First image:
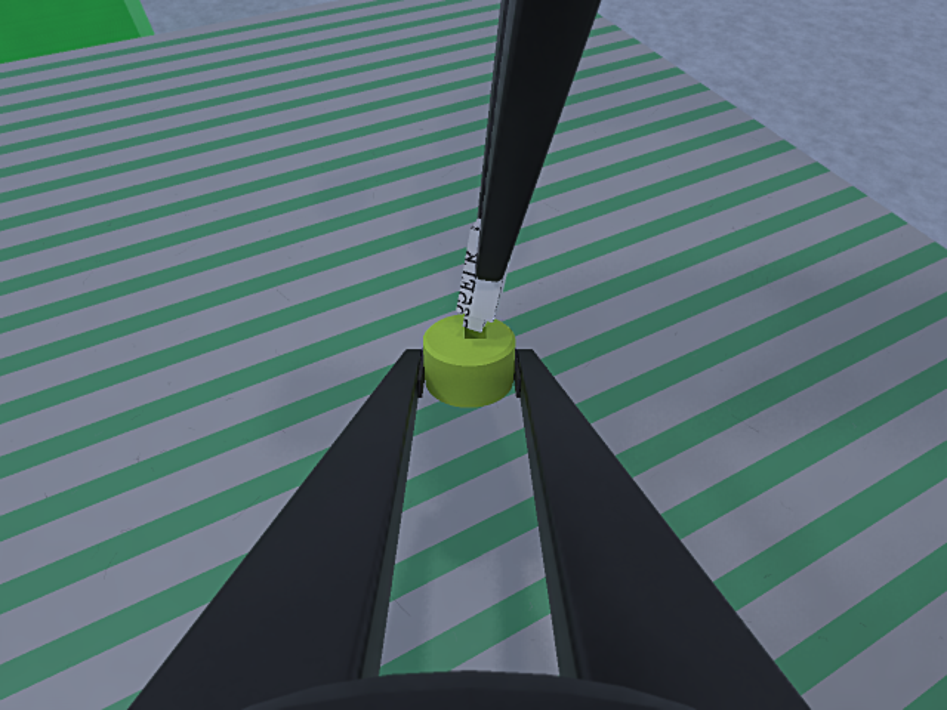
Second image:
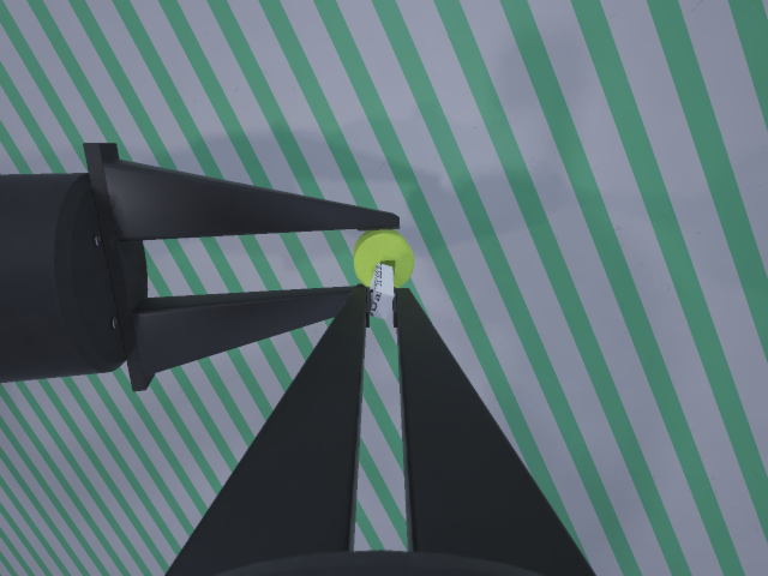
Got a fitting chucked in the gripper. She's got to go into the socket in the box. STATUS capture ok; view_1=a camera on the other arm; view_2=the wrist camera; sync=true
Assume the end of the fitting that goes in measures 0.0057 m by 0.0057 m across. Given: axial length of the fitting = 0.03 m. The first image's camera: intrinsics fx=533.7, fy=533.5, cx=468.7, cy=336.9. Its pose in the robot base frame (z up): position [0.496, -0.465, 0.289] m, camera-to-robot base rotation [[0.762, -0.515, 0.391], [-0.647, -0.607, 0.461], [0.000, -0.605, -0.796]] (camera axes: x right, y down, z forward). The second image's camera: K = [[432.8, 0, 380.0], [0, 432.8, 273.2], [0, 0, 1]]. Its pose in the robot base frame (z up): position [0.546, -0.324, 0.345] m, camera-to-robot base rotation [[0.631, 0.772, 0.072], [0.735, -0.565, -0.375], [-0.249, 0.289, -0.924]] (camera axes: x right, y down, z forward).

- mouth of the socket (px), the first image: (475, 332)
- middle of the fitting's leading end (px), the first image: (474, 324)
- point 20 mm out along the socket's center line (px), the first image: (475, 271)
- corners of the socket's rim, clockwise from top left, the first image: (464, 326), (485, 326), (486, 338), (464, 338)
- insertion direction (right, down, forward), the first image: [0.00, 0.84, 0.55]
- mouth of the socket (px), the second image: (387, 267)
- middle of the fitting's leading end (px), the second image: (381, 270)
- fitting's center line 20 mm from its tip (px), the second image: (381, 292)
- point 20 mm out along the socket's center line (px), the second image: (393, 281)
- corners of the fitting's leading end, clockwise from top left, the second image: (377, 263), (389, 266), (385, 277), (373, 274)
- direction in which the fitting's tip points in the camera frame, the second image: [0.00, -0.44, 0.90]
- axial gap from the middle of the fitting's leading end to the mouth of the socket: 5.0 mm
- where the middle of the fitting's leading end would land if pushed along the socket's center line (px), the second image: (380, 267)
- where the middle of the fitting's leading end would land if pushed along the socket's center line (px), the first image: (474, 339)
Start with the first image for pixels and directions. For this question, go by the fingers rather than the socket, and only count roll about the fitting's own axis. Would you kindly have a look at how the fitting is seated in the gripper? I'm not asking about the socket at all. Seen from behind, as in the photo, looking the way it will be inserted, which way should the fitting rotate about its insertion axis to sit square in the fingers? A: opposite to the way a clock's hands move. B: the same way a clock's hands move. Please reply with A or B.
A
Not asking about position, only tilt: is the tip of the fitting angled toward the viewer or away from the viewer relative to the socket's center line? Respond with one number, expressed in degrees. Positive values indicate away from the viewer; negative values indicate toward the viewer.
5
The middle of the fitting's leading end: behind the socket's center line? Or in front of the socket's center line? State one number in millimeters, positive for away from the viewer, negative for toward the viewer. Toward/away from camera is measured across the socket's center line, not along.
-3.4
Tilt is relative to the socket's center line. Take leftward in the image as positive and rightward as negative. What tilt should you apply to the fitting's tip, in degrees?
-9°
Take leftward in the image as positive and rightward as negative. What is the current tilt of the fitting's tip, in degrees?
9°
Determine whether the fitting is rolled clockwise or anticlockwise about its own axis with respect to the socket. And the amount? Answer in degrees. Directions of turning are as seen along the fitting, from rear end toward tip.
17 degrees clockwise
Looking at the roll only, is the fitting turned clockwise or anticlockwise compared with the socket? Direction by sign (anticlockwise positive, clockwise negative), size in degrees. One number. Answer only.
-17
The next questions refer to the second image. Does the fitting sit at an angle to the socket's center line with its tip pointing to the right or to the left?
right
